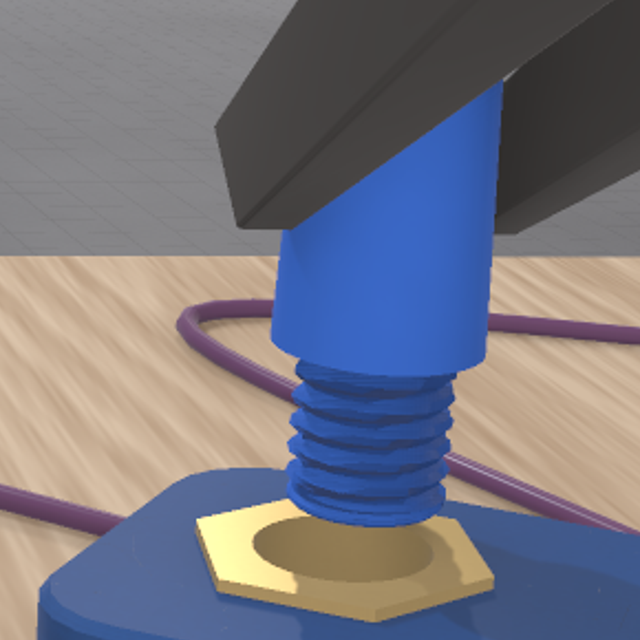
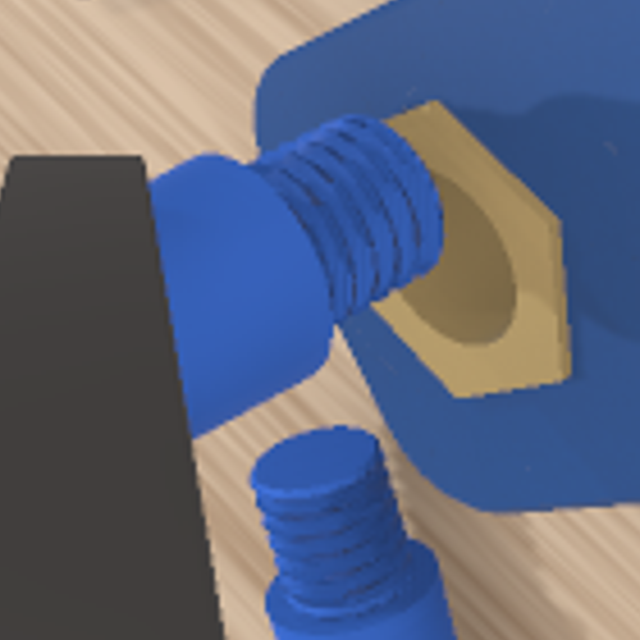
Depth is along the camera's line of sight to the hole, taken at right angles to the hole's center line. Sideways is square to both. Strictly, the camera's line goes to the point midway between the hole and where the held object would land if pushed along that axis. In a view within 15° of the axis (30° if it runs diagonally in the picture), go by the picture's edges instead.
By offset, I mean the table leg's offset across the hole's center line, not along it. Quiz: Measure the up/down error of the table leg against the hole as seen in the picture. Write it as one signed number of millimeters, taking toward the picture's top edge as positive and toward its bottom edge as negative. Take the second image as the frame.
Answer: +7.3 mm
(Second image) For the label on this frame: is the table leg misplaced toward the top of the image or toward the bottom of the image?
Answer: Top
